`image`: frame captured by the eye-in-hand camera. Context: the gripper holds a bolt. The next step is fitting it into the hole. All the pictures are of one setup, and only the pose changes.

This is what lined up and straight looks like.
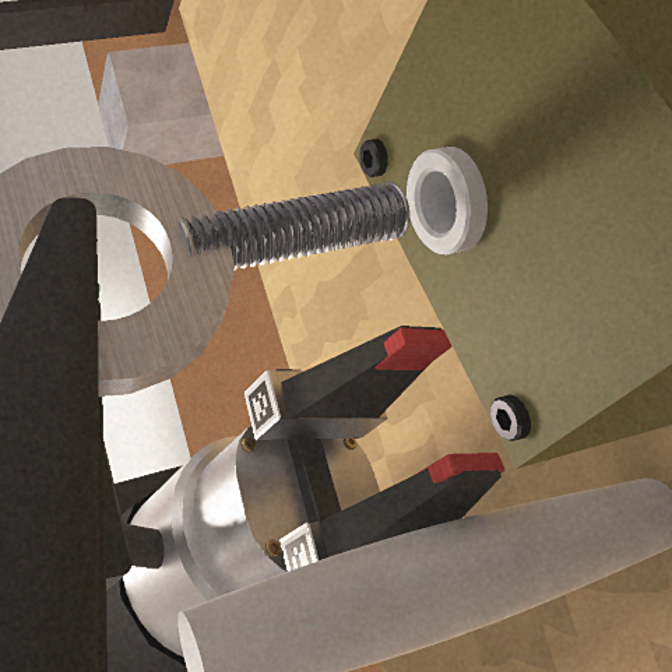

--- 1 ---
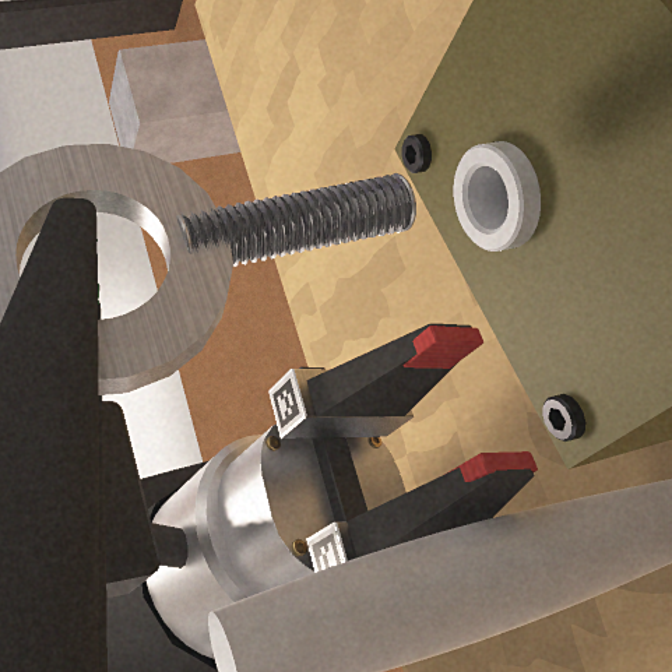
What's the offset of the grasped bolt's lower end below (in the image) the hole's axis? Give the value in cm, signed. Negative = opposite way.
-0.2

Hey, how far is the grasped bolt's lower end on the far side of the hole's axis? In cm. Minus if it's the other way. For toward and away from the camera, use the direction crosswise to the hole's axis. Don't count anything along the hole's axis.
+0.1

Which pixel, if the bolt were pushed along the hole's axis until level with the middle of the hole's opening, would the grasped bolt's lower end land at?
(478,188)

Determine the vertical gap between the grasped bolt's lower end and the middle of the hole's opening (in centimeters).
1.2

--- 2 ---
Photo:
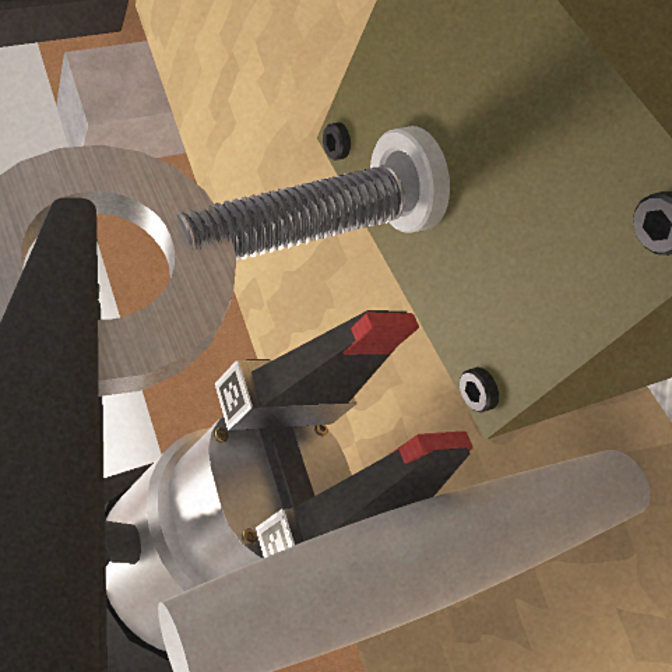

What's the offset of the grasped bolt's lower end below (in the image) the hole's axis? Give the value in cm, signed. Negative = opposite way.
+0.1

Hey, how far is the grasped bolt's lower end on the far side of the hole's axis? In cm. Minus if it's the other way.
-0.2

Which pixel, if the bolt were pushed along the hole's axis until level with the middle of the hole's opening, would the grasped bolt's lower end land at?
(406,189)

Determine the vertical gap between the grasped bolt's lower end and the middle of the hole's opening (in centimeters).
0.3

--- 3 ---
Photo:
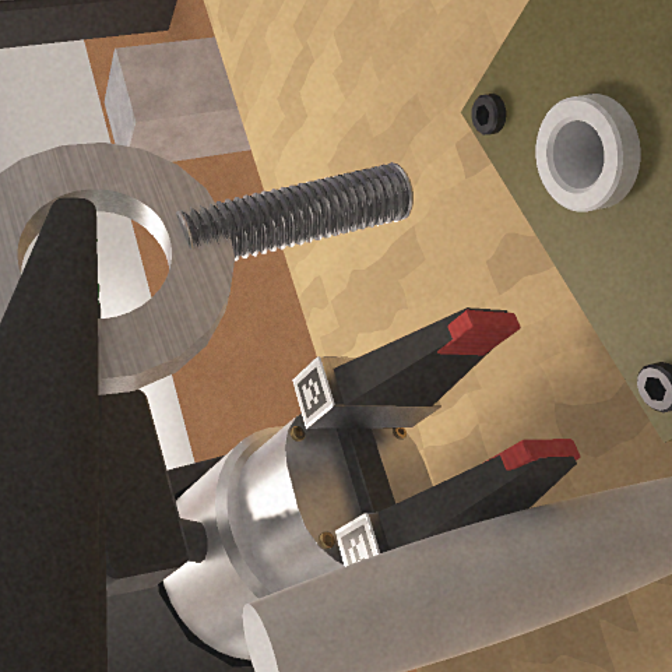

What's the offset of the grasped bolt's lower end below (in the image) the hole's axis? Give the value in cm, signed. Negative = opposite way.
+0.1

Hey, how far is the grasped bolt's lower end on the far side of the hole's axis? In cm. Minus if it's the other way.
+1.0

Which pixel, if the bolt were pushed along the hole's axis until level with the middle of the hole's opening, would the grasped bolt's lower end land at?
(520,169)

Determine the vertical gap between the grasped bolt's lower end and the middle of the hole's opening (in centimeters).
1.9

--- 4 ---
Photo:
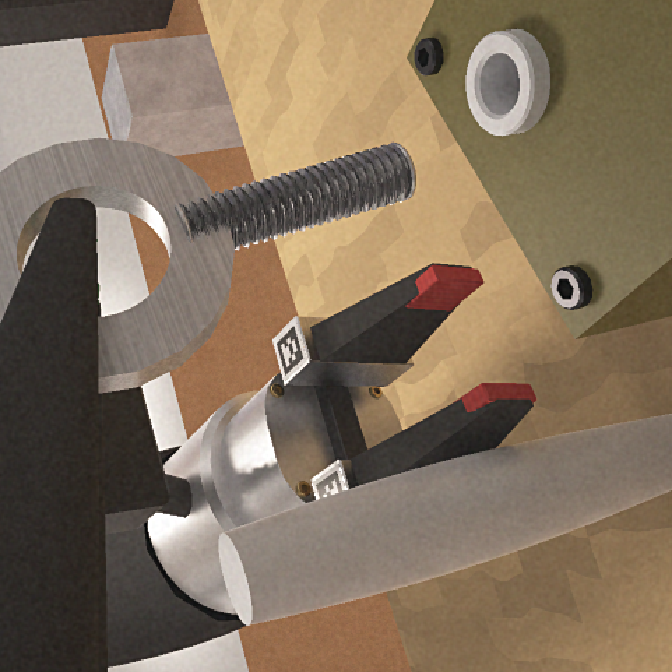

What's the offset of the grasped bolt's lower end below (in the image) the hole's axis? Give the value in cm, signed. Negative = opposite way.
+1.0

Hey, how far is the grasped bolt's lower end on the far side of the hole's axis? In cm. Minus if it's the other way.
-0.6

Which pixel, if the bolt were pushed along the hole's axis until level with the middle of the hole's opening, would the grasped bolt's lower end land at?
(531,148)

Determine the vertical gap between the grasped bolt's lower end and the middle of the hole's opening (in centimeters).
2.0

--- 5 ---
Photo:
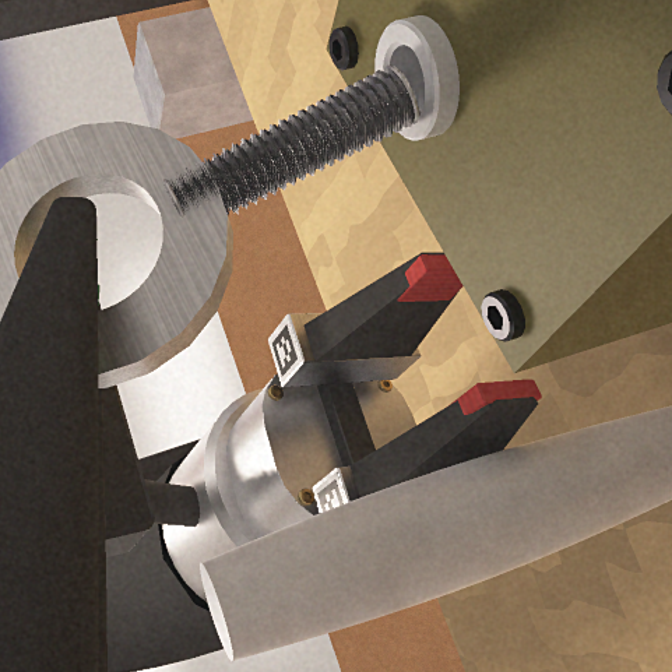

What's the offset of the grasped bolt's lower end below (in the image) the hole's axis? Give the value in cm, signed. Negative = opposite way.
+0.1

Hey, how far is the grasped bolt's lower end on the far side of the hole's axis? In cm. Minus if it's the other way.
-0.2

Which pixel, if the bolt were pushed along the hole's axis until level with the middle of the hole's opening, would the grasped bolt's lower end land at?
(412,91)

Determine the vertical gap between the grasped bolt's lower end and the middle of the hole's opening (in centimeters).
0.1
